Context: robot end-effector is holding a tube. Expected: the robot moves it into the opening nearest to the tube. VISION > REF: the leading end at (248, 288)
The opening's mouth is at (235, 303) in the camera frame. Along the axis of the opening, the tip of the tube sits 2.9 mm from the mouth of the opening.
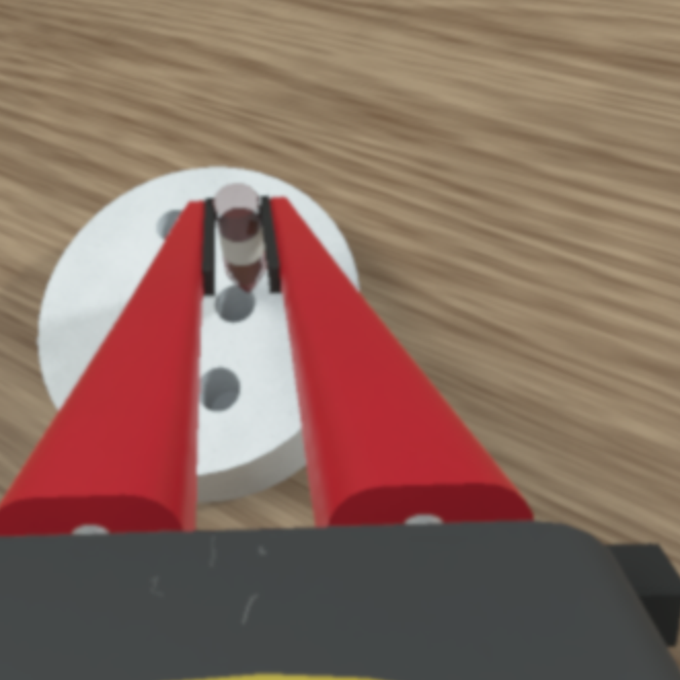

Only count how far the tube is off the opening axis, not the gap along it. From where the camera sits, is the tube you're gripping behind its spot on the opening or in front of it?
Behind

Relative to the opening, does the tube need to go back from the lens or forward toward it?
Forward toward the lens, 1.1 mm.

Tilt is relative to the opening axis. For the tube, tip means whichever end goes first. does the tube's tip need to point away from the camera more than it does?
yes

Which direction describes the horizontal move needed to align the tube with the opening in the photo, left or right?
Left
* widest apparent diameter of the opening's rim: 42 px
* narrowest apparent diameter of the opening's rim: 37 px
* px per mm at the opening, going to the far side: 3.3
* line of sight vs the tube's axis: 34°
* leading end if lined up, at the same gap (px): (233, 298)
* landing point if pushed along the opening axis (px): (250, 293)
